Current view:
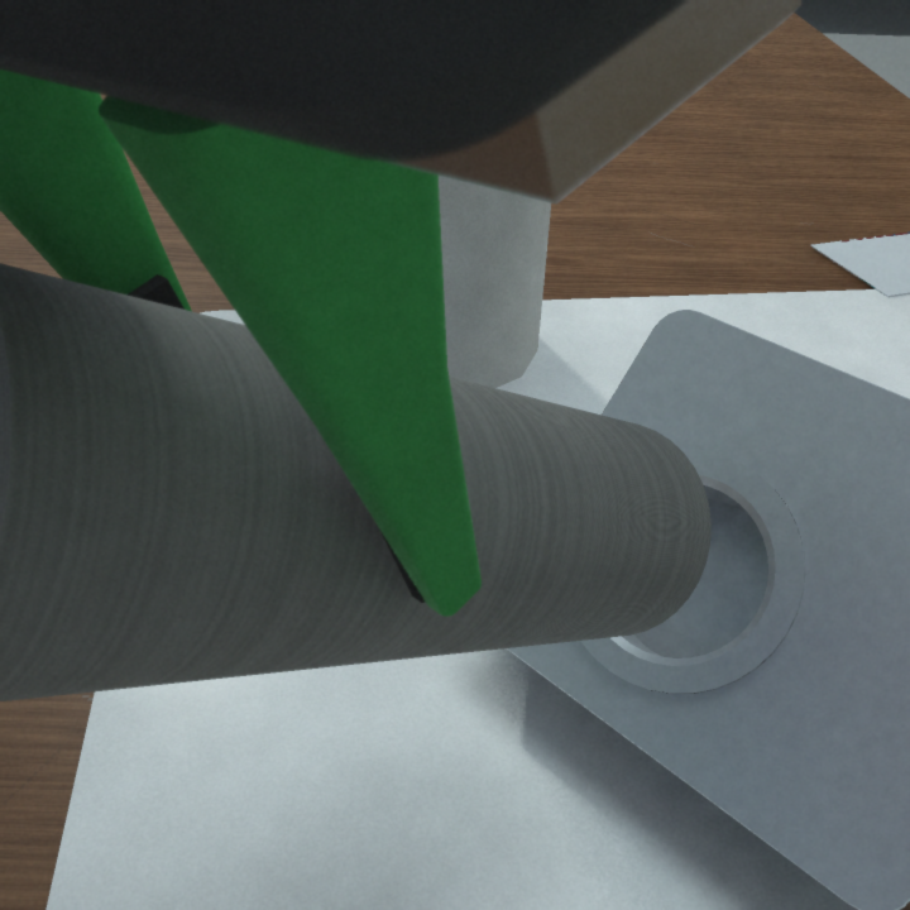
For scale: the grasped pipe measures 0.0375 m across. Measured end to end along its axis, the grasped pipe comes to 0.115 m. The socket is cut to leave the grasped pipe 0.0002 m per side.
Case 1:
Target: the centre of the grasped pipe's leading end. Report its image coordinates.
[610, 527]
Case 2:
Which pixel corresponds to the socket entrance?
[674, 566]
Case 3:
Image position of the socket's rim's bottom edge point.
[681, 657]
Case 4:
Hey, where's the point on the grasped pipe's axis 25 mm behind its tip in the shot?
[528, 521]
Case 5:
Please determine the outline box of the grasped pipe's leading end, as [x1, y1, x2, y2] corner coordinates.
[523, 422, 710, 635]
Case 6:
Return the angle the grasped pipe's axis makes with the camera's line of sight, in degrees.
30
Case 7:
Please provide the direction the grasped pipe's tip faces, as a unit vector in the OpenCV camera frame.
[0.64, 0.10, 0.77]
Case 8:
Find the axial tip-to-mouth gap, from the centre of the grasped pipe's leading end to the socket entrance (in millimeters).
41
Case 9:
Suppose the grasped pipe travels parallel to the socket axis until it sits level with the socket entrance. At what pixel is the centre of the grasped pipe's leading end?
[674, 567]
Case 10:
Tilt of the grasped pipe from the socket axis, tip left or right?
right
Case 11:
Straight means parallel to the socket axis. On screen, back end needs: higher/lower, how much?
Higher, 8°
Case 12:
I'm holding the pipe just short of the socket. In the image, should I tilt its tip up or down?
Down
